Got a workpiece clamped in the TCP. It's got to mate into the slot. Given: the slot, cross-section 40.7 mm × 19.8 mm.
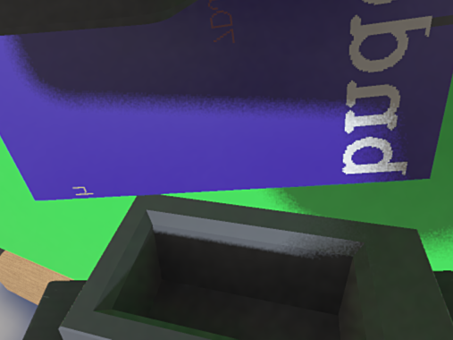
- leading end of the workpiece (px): [216, 144]
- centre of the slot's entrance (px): [238, 274]
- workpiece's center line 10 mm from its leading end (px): [204, 69]
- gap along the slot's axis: 30.3 mm
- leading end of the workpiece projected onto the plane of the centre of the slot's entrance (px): [222, 295]
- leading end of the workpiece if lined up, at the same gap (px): [238, 127]
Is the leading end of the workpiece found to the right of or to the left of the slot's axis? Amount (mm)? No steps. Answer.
2.8 mm left
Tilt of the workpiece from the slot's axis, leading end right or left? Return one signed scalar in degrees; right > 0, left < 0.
6
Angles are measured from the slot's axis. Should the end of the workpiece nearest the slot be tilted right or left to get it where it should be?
left
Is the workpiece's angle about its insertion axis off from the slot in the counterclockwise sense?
Yes.
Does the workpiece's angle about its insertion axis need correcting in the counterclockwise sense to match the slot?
No.
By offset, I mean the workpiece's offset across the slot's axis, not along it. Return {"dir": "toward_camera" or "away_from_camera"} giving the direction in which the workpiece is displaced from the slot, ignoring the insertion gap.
{"dir": "toward_camera"}
